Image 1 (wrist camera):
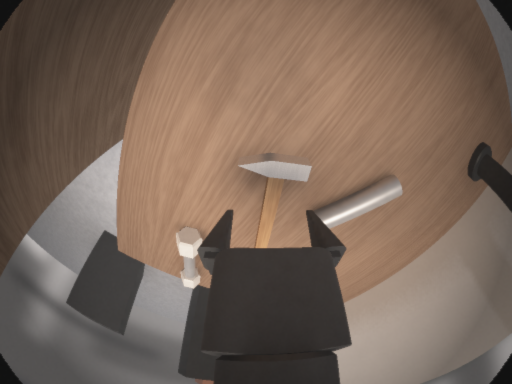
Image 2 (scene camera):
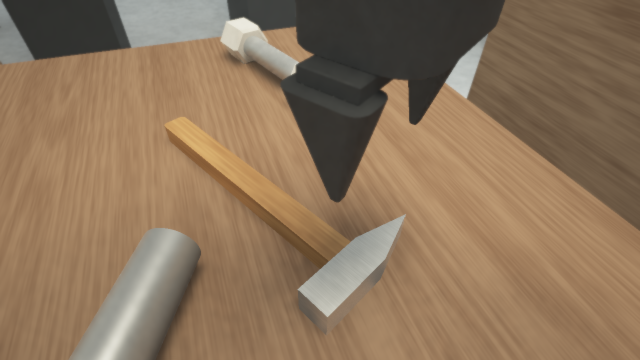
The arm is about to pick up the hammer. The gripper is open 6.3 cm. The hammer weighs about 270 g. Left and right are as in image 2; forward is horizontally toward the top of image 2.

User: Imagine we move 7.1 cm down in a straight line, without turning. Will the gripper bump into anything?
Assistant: Yes
